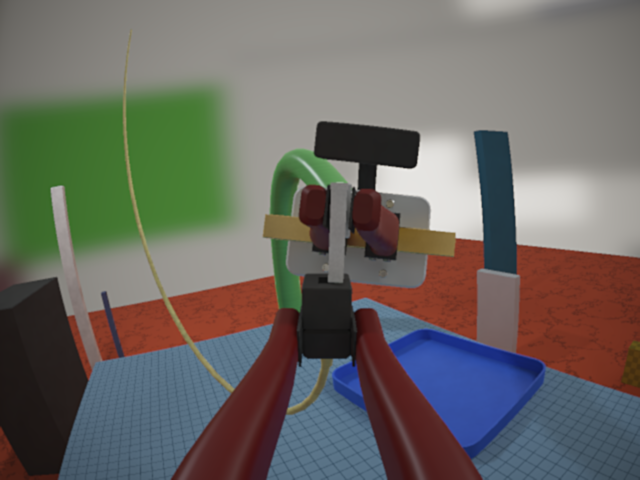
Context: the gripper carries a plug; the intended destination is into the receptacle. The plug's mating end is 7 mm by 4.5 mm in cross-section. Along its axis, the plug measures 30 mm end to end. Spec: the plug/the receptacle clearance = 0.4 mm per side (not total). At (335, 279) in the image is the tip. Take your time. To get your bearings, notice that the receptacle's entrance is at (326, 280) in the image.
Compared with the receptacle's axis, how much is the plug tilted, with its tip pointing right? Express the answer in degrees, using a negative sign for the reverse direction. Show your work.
Tip at (335, 279)
20 mm back along its center line: (338, 214)
If it were straight, that would be at (335, 214)
The difference has a component of 2.3 px right
At about 3.36 px/mm, that's 2.3 / 3.36 = 0.7 mm
Its rear end leans asin(0.7 / 20) = 2° that way, so its tip points left
So: -2
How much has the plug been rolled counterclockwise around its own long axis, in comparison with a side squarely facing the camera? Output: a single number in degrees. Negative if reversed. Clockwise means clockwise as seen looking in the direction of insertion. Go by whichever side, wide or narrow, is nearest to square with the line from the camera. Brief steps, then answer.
Across its tip, its midline runs from (328, 279) to (342, 279)
Square to the camera, that would run from (328, 279) to (342, 280)
So it's rolled about 1° counterclockwise
So: 1
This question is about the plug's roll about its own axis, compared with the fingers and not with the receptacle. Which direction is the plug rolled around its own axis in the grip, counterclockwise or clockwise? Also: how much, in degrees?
8 degrees counterclockwise
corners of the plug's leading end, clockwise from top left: (328, 276), (342, 276), (343, 283), (327, 282)
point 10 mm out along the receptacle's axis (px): (326, 248)
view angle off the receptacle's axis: 74 degrees
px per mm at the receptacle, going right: 3.2
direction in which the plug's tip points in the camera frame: [-0.03, 0.99, 0.15]
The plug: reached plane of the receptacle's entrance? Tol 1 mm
yes
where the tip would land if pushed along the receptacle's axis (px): (335, 281)
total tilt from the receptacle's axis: 2 degrees
